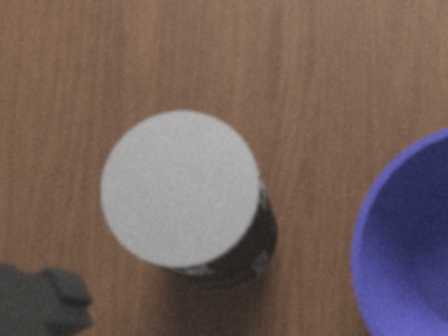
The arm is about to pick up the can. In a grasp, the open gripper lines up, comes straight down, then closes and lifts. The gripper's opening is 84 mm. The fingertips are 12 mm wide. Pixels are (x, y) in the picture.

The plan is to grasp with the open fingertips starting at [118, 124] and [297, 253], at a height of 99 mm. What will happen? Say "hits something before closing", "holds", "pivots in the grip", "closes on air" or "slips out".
holds
